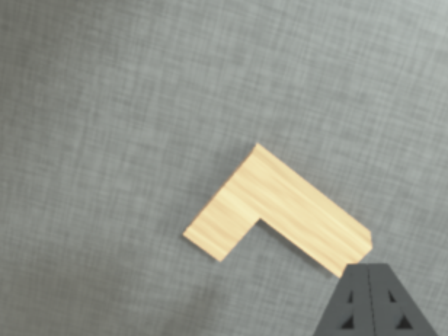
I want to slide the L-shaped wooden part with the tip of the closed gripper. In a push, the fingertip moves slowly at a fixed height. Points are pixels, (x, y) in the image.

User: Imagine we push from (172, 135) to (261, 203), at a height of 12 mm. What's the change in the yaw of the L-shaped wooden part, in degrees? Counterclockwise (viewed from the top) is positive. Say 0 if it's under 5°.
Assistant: 0
